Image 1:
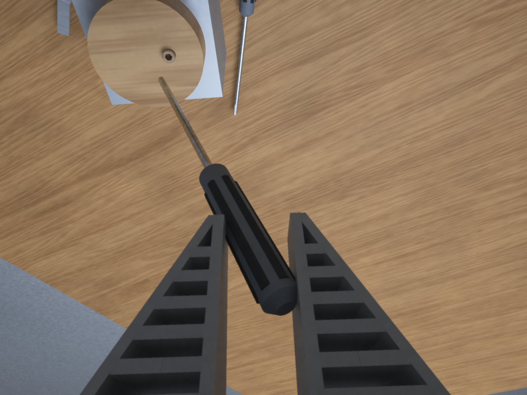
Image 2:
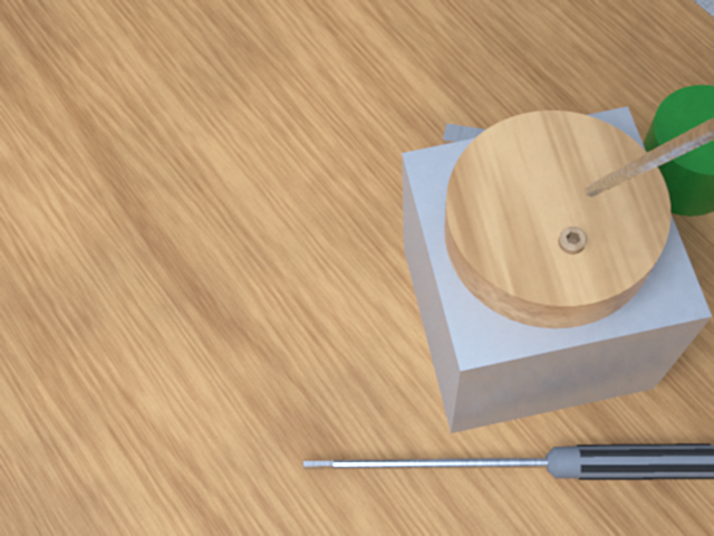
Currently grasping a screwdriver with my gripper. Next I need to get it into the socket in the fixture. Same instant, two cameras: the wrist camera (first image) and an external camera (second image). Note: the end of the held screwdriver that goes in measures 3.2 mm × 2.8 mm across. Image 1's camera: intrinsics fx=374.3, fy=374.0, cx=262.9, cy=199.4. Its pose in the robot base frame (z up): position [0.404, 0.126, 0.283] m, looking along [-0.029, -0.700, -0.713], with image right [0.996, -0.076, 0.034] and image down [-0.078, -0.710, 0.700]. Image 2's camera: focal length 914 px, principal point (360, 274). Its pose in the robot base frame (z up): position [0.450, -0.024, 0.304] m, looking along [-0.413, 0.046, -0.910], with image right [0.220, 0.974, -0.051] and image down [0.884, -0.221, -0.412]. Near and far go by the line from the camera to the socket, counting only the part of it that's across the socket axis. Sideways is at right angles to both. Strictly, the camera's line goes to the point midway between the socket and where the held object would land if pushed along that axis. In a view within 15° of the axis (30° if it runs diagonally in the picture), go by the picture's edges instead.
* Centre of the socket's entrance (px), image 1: (168, 57)
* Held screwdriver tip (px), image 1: (161, 79)
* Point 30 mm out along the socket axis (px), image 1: (159, 84)
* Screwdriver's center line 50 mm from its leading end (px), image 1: (188, 129)
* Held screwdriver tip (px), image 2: (590, 190)
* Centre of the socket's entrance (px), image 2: (573, 237)
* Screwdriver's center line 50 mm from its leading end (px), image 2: (669, 151)
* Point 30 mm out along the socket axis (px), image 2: (593, 180)
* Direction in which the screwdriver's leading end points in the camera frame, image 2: [-0.04, 0.06, 1.00]
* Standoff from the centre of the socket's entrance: 25.2 mm
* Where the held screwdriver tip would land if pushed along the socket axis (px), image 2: (573, 238)
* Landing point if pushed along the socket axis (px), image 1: (168, 57)
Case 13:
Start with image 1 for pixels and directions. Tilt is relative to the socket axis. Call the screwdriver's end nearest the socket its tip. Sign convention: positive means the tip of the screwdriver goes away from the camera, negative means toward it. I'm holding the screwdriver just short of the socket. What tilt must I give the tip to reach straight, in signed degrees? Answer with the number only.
-12
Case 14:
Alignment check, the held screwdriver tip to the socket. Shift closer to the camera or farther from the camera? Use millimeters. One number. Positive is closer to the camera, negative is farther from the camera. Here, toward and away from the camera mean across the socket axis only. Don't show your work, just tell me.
-0.1
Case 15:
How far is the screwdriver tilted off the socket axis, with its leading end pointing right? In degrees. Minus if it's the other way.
-18
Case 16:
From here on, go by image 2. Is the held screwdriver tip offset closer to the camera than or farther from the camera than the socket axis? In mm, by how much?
Closer, 0.1 mm
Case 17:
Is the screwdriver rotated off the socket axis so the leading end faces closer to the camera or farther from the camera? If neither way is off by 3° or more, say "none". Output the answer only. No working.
Farther
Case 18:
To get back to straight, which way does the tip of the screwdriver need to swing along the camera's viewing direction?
Toward the camera
